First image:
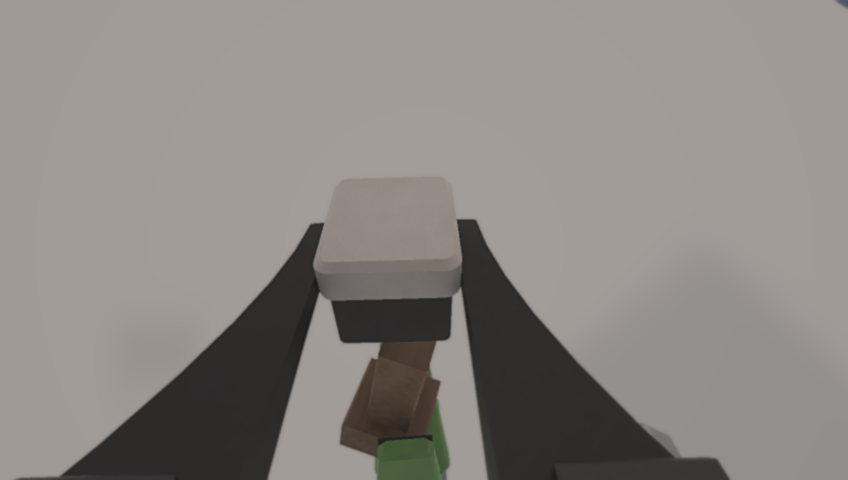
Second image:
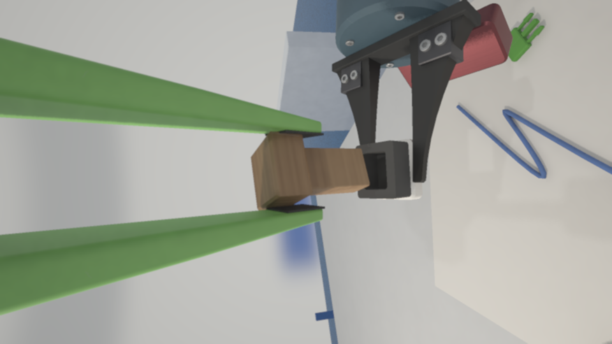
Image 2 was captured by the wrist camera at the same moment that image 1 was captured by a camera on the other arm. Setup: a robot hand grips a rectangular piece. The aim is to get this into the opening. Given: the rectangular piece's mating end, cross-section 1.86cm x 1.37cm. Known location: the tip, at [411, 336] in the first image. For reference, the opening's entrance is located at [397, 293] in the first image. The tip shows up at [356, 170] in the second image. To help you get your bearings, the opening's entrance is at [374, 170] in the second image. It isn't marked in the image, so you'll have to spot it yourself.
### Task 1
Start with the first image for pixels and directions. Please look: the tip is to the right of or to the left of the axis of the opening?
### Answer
right
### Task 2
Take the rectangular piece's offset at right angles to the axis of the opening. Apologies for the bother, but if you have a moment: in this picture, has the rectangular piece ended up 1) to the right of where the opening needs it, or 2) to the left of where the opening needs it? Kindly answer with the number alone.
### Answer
1
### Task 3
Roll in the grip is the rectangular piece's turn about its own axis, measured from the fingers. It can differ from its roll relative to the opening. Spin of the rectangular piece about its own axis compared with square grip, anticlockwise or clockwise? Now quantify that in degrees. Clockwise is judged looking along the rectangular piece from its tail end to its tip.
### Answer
anticlockwise, 18°
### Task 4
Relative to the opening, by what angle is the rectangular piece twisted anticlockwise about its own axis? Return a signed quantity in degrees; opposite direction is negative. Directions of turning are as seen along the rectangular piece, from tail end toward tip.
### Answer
16
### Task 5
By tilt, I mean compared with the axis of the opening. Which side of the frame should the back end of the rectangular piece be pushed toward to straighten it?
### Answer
Right
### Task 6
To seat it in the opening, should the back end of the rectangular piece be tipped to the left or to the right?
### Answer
right
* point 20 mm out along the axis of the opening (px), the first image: [401, 343]
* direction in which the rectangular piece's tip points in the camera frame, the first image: [0.18, -0.76, -0.63]
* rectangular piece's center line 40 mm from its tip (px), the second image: [280, 173]
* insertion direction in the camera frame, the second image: [0.78, -0.01, 0.63]
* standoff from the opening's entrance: 17.3 mm
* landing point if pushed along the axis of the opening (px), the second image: [379, 170]
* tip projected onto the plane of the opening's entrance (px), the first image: [409, 292]
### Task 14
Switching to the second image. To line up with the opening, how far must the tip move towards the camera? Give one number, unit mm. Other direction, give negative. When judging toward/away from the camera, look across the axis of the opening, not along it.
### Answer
-3.1
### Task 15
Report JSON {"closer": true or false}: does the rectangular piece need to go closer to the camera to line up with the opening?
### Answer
{"closer": false}
